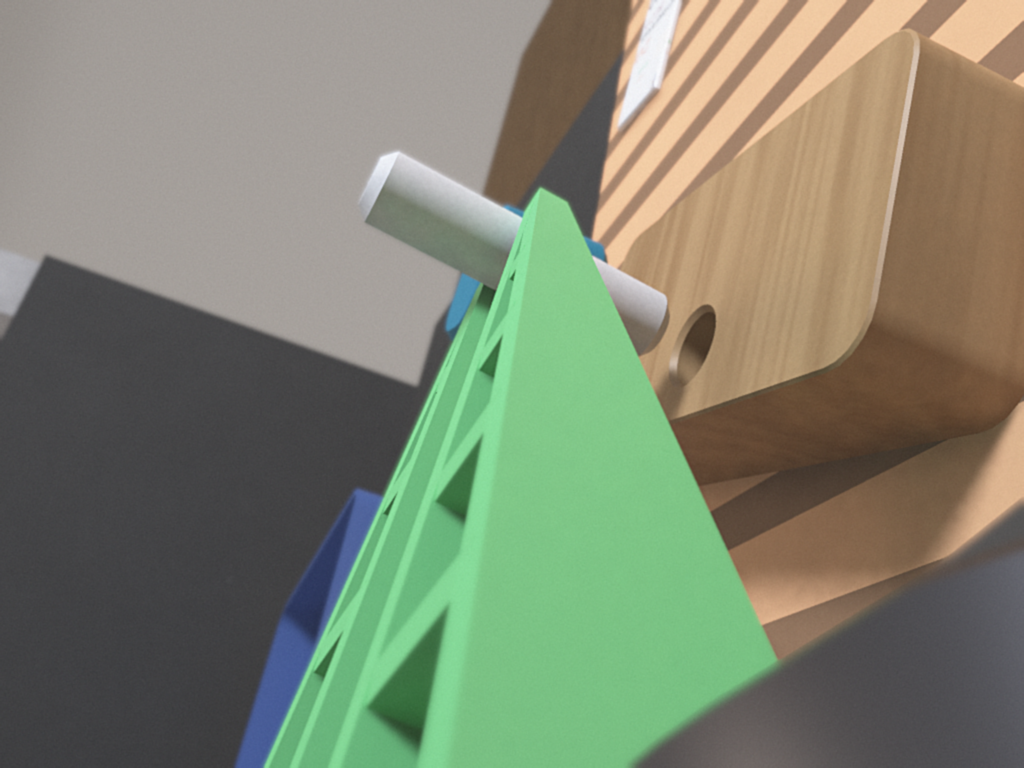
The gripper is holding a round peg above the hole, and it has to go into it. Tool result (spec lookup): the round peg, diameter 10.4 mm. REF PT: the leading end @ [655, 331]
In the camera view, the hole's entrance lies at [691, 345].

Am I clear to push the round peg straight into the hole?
No. Tilt the round peg's back end 6 degrees toward the bottom of the picture, pivoting on its leading end. Then push it straight in.
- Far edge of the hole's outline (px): [678, 340]
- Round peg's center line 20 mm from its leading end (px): [534, 267]
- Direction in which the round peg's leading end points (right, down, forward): [0.87, 0.43, 0.23]
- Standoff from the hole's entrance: 6 mm
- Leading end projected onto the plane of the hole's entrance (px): [691, 345]
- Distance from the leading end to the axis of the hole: 0 mm
